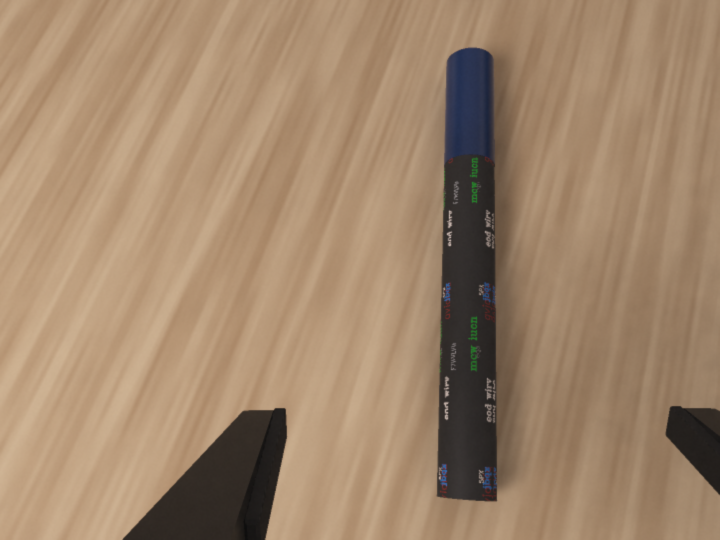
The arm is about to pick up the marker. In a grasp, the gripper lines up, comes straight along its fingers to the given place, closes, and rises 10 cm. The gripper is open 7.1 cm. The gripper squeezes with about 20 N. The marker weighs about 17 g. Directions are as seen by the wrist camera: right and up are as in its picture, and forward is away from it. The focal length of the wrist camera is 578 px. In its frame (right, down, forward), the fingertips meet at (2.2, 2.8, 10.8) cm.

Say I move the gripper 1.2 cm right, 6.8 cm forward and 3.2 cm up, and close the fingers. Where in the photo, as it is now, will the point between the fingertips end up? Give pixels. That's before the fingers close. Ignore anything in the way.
(470, 256)

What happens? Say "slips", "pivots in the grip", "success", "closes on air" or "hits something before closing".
success

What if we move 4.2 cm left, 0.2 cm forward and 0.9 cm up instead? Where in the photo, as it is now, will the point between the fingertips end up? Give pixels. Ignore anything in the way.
(255, 368)

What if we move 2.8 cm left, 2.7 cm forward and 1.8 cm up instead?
(334, 314)

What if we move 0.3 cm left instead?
(461, 420)

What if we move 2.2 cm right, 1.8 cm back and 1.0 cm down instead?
(638, 517)

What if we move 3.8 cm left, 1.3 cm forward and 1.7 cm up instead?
(282, 324)

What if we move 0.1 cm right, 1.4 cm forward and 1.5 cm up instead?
(470, 333)

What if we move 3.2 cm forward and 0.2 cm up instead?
(448, 377)
